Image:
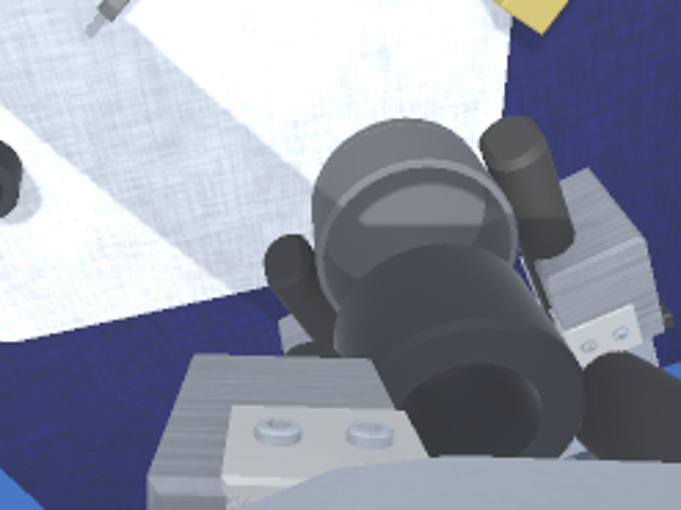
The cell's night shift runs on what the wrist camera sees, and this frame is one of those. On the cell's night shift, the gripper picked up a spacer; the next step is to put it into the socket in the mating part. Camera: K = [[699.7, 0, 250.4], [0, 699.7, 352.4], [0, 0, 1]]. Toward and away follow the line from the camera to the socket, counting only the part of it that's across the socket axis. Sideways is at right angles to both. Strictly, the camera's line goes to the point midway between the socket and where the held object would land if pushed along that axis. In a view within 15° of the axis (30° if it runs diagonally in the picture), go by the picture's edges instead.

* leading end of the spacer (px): (432, 334)
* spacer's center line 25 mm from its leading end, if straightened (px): (458, 413)
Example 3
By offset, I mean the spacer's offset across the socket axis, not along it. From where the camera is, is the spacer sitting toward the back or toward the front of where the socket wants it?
back
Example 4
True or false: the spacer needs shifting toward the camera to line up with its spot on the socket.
True
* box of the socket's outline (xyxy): [323, 167, 511, 334]
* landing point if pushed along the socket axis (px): (414, 282)
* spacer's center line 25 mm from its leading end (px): (462, 411)
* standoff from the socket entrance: 21.5 mm
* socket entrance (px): (416, 257)
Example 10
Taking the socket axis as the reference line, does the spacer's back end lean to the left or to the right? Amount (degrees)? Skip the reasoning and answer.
right, 2 degrees
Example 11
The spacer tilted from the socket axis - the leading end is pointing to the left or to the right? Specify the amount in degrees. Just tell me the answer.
left, 2 degrees
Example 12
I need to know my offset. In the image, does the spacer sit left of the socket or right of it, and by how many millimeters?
Left of it, 2.1 mm
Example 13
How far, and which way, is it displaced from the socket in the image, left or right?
2.1 mm left
